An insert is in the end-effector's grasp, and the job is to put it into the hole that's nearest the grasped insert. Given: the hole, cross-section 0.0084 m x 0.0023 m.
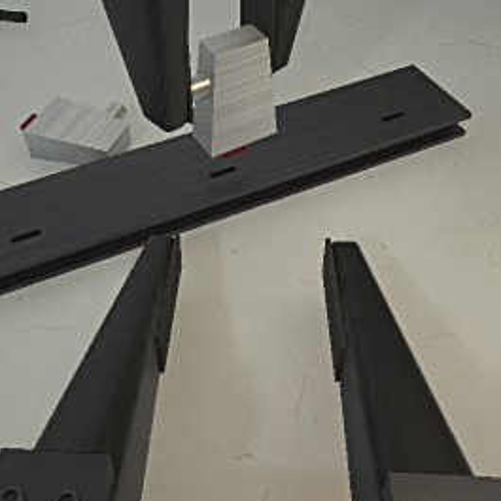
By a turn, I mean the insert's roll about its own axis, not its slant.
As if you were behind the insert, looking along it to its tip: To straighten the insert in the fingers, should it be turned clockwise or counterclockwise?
counterclockwise
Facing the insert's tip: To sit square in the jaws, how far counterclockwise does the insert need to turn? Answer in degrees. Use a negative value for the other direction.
-13.4
